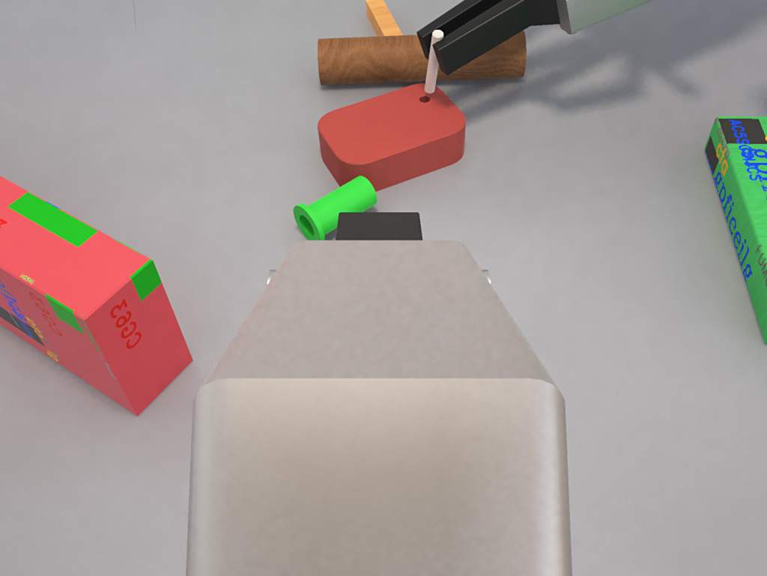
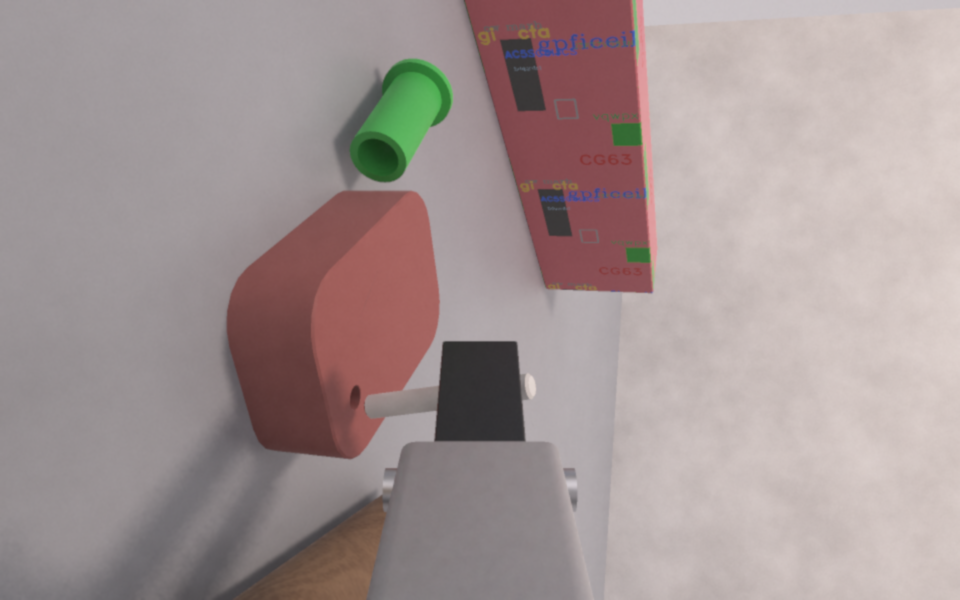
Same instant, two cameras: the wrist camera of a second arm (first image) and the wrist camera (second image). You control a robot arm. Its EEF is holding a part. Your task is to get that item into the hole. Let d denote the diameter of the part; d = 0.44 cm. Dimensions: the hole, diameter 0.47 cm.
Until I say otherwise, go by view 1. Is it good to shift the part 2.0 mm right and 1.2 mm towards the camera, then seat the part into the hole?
No. That move goes the wrong way. Swing the part's back end 6 degrees left and 12 degrees away from the camera, pivoting on its leading end. Shift the part 2.0 mm left and 1.2 mm towards the camera. Then push it straight in.
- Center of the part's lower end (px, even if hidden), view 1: [429, 90]
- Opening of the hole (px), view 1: [424, 99]
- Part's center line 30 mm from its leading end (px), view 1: [437, 37]
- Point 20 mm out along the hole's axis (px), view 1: [424, 59]
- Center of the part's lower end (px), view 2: [368, 407]
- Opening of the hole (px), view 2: [355, 397]
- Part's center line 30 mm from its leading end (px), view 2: [518, 387]
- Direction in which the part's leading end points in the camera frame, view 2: [-0.91, 0.16, 0.37]
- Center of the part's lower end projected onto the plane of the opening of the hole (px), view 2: [350, 405]
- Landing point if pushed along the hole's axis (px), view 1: [429, 97]
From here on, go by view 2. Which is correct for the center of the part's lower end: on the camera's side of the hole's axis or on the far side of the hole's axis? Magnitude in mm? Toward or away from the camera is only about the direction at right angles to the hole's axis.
Camera's side, 1.8 mm
